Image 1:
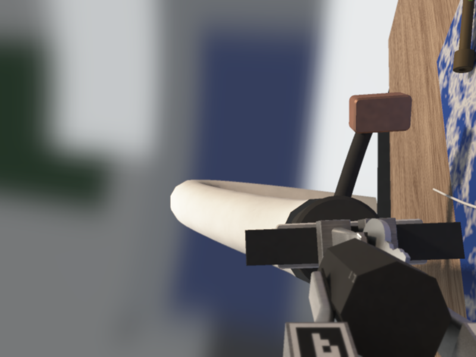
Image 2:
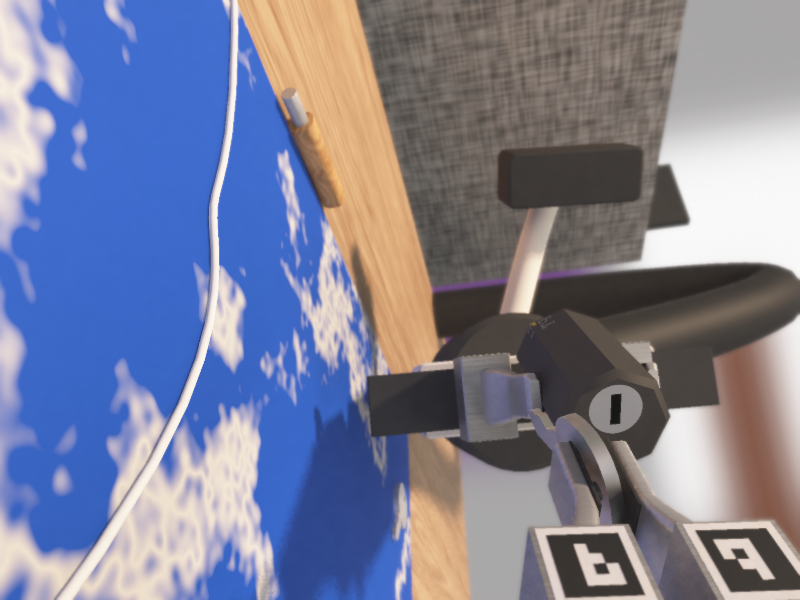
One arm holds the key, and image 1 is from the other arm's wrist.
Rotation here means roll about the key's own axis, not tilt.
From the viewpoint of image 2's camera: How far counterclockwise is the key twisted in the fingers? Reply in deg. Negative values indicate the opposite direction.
14

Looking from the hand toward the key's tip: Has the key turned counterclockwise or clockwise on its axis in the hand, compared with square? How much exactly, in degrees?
14 degrees counterclockwise

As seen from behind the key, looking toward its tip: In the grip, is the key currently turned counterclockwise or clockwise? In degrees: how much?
14 degrees counterclockwise
